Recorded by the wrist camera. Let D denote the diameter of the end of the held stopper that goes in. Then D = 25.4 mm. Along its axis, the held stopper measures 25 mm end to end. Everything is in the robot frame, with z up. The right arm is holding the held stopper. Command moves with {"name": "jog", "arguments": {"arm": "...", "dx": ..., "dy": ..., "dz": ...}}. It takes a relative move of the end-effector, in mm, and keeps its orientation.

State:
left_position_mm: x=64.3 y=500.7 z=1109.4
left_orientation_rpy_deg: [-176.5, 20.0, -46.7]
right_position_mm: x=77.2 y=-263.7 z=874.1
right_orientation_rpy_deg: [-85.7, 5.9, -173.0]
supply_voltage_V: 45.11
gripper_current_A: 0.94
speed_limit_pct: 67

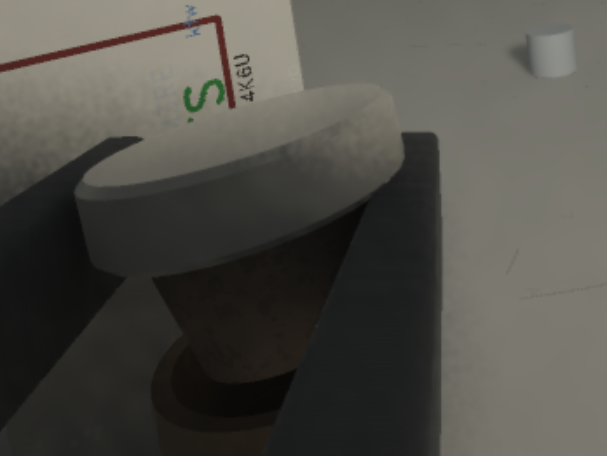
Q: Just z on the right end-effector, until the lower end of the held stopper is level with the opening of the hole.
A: {"name": "jog", "arguments": {"arm": "right", "dx": 0.0, "dy": 0.0, "dz": -2.3}}
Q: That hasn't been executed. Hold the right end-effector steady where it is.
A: {"name": "jog", "arguments": {"arm": "right", "dx": 0.0, "dy": 0.0, "dz": 0.0}}
